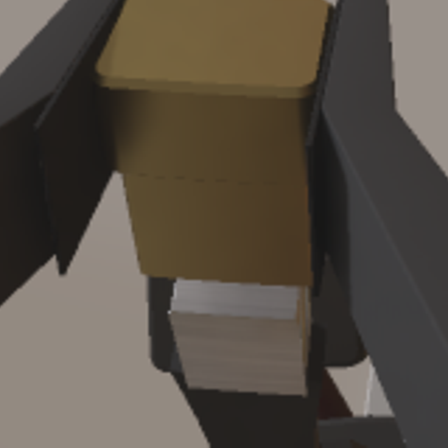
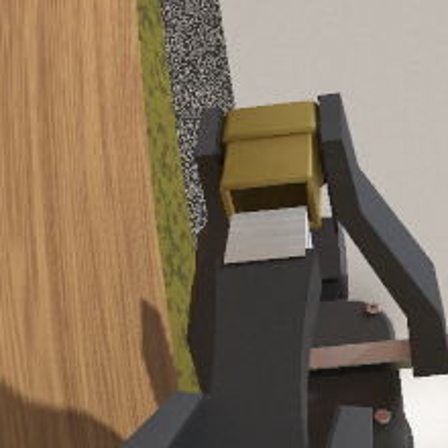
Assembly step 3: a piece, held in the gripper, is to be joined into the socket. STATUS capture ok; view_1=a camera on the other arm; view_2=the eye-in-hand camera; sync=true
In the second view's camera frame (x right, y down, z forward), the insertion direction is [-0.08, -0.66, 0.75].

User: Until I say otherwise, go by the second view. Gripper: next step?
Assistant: Swing the piece's back end 9 degrees away from the camera, pivoting on its tip. Shift the piece 0.7 mm left and 2.0 mm away from the camera. Then guide it straight in.
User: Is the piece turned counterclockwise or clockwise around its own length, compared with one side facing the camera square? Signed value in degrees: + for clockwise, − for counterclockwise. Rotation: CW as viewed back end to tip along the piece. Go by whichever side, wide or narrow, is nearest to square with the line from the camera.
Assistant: -13
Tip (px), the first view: [238, 283]
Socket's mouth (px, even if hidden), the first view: [238, 239]
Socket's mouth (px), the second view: [271, 208]
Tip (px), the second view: [272, 230]
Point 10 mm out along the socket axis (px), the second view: [269, 238]
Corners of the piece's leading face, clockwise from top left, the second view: [234, 213], [304, 206], [310, 246], [242, 253]
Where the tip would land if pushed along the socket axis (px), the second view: [274, 201]
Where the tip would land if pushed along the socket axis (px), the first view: [231, 228]
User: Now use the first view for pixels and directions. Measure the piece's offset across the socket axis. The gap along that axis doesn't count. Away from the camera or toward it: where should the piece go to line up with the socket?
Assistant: Toward it
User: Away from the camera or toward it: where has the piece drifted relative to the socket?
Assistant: Away from it
